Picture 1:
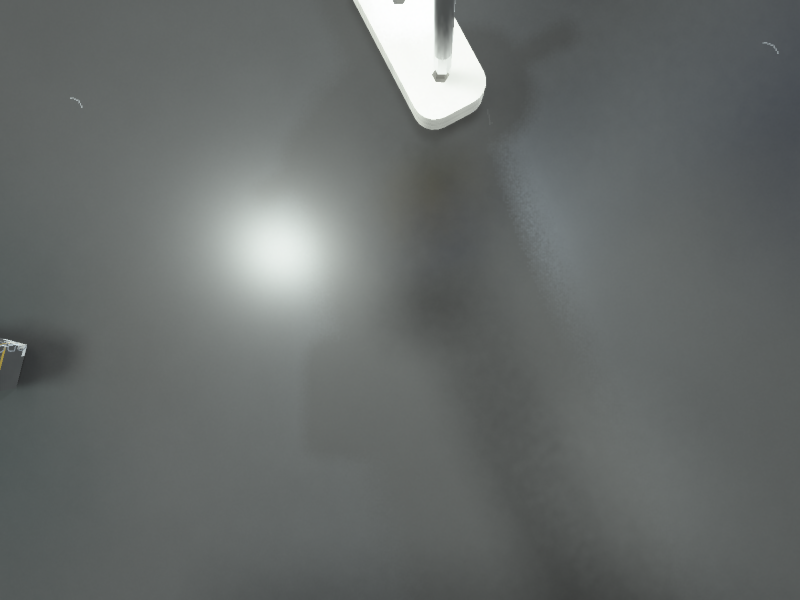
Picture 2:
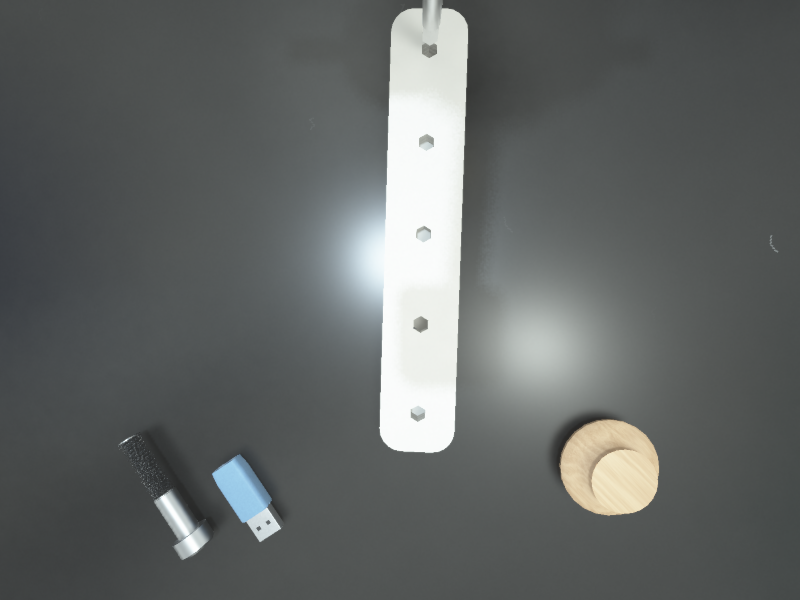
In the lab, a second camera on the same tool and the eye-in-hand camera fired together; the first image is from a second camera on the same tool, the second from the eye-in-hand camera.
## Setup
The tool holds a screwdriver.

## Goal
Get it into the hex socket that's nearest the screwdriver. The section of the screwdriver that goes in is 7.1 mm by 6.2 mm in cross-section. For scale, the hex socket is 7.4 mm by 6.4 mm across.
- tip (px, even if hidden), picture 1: x=442, y=67
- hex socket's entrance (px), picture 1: x=440, y=74
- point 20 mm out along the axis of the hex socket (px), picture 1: x=442, y=43
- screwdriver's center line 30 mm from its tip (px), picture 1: x=444, y=10
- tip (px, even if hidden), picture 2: x=430, y=37
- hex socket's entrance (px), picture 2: x=429, y=49
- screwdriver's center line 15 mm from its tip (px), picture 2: x=431, y=13
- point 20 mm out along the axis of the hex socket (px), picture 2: x=431, y=17
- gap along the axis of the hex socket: 6 mm
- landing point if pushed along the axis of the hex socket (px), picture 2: x=429, y=46
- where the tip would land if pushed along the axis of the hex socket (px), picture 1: x=441, y=76
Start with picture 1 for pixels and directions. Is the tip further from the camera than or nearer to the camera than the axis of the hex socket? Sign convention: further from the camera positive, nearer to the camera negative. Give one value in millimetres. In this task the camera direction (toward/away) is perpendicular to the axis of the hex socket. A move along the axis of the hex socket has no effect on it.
-1
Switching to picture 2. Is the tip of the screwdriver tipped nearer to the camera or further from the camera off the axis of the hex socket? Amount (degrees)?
further, 2°
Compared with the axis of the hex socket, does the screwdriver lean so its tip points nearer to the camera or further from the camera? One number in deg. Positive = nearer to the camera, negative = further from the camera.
-2
